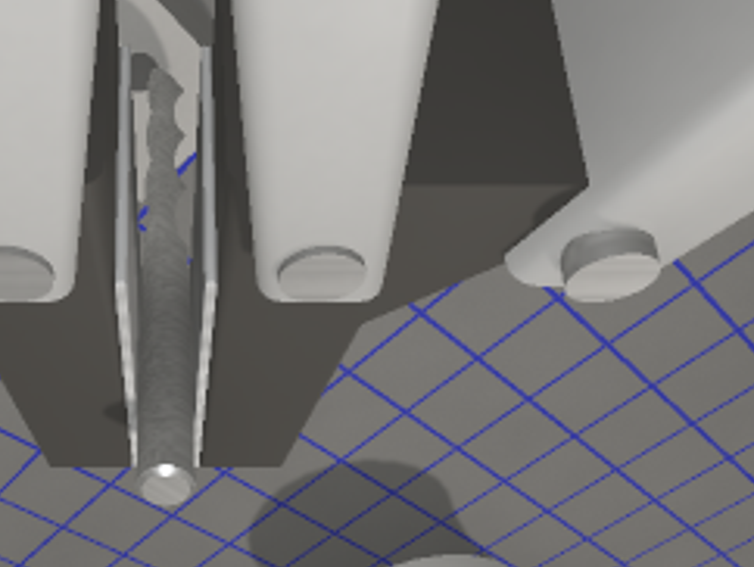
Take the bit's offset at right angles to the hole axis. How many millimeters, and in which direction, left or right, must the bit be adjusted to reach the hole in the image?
3 mm, left
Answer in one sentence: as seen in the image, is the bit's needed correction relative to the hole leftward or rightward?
Its needed correction is leftward.
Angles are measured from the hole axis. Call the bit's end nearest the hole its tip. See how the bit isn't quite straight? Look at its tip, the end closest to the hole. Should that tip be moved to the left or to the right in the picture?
Left
